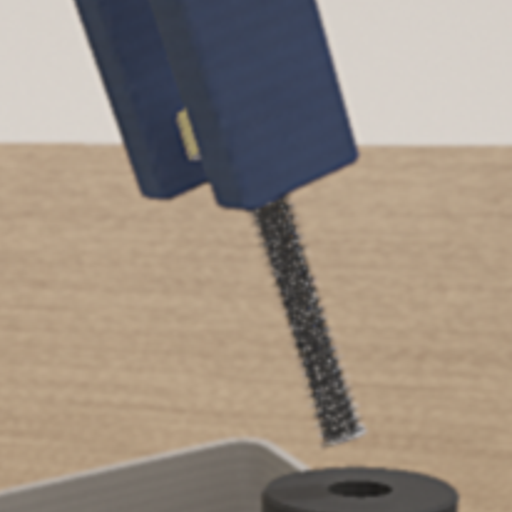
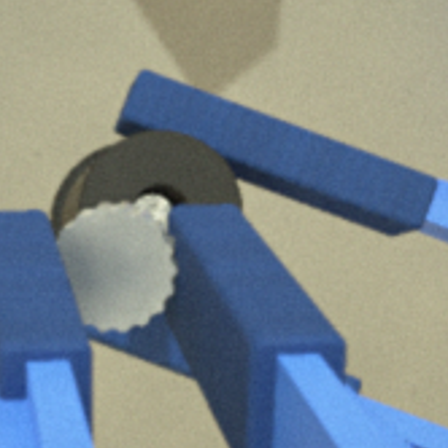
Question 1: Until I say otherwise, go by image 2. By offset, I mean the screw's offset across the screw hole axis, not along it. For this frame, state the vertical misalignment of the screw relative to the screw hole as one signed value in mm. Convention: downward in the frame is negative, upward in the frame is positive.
-0.9 mm
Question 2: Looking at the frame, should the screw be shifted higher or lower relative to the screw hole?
Higher
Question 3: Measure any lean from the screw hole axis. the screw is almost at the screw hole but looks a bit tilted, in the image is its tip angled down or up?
its tip is angled up.
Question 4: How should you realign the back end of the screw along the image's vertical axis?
Tilt it up
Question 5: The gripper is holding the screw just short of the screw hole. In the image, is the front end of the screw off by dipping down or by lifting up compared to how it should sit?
up
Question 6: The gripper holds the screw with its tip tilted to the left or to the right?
The tip is tilted to the right.
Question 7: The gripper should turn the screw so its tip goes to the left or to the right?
So the tip goes to the left.
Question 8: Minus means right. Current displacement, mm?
1.7 mm
